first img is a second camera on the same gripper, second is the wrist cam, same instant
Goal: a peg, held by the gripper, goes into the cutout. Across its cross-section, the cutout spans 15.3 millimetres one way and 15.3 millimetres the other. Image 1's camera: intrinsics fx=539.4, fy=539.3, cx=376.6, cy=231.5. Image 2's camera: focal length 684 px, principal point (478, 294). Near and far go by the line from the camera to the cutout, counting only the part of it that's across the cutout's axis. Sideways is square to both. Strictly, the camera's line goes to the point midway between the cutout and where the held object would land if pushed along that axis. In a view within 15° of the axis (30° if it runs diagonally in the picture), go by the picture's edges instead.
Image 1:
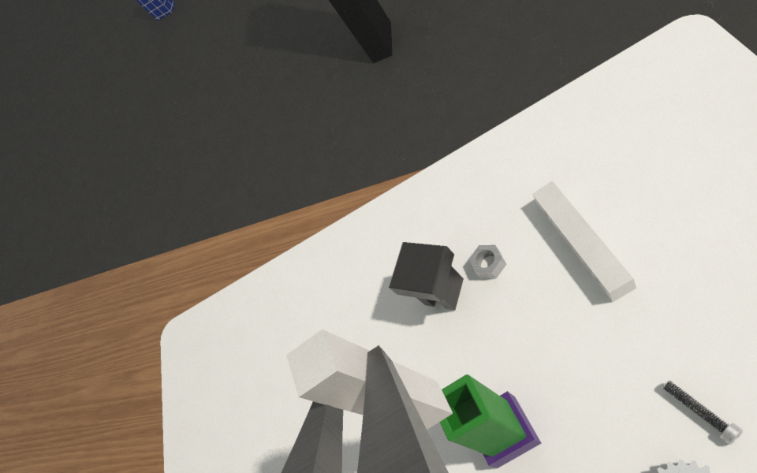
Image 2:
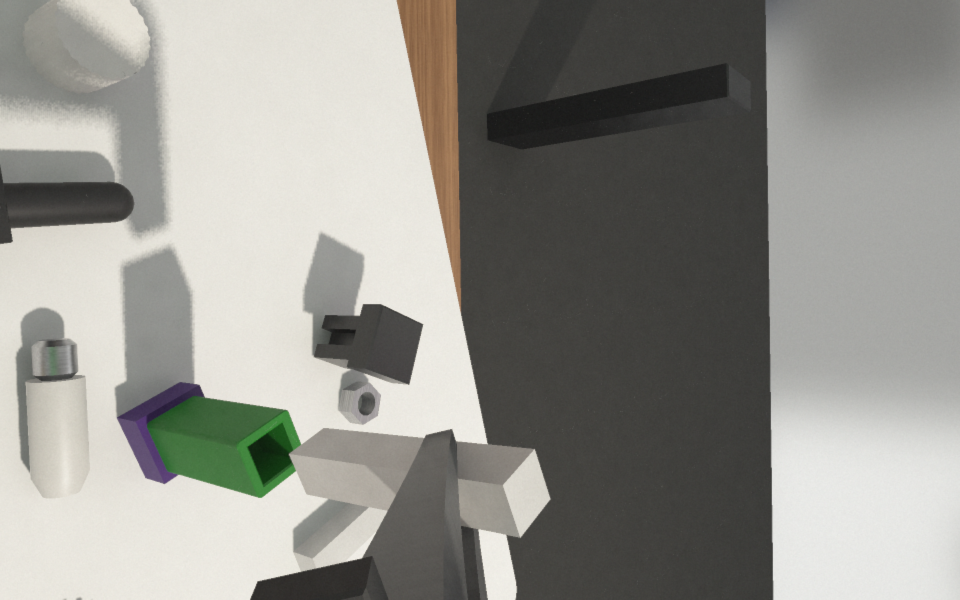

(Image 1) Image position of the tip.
(430, 406)
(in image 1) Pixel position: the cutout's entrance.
(458, 406)
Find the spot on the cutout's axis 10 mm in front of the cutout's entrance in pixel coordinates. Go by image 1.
(450, 402)
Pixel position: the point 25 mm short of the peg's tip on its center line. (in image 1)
(401, 395)
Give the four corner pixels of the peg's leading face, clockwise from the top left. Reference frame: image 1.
(409, 399), (437, 381), (452, 413), (423, 431)
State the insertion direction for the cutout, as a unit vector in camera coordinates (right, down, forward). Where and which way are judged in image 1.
[0.47, 0.44, 0.77]
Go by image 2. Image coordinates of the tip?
(315, 460)
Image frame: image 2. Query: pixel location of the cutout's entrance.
(274, 453)
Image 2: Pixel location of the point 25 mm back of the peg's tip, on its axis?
(368, 468)
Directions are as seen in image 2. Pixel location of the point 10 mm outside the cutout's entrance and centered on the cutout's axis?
(292, 457)
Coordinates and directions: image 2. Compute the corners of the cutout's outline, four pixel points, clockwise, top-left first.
(248, 446), (283, 422), (297, 459), (264, 485)
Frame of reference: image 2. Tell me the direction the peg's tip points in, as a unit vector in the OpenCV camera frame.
[-0.78, 0.06, 0.63]
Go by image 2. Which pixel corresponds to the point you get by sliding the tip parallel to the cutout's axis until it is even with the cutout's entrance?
(262, 449)
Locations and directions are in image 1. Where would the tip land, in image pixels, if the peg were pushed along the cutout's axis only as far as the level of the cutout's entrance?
(454, 417)
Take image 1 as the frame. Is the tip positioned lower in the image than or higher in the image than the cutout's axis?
Lower
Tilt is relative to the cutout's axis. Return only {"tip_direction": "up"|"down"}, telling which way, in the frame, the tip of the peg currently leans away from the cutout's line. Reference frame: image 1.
{"tip_direction": "up"}
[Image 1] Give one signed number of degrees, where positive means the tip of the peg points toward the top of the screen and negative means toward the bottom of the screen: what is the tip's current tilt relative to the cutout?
2
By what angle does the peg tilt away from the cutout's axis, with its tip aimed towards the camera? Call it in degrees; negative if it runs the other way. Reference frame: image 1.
+2
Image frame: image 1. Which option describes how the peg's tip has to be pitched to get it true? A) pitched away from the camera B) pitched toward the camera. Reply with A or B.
A
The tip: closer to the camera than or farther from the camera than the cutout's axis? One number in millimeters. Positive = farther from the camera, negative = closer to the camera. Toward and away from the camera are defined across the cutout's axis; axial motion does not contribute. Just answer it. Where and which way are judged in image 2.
-5.0
